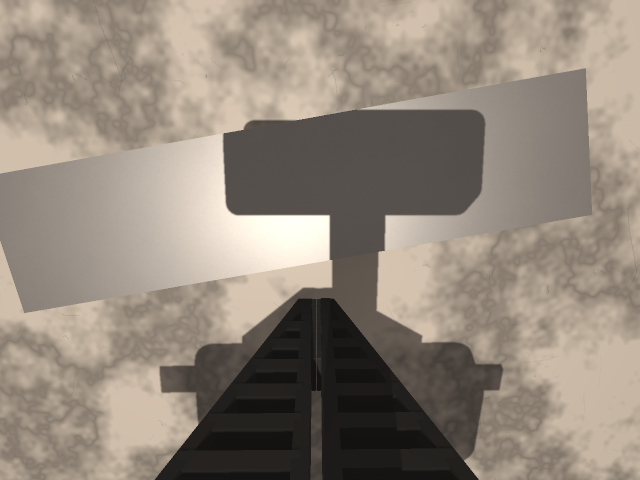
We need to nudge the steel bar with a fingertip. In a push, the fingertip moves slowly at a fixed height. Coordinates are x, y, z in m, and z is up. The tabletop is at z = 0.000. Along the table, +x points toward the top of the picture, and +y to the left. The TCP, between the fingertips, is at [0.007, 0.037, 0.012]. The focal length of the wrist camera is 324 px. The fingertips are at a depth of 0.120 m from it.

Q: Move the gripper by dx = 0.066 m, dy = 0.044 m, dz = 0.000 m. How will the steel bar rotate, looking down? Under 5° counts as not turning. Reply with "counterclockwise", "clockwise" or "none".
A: clockwise

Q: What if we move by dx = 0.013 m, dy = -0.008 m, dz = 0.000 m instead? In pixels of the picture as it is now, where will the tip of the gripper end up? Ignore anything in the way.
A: [337, 281]

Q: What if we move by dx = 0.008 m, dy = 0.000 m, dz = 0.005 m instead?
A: [316, 297]

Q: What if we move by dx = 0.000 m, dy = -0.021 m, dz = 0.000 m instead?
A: [373, 313]

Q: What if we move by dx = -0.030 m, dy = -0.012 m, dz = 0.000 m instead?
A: [347, 387]
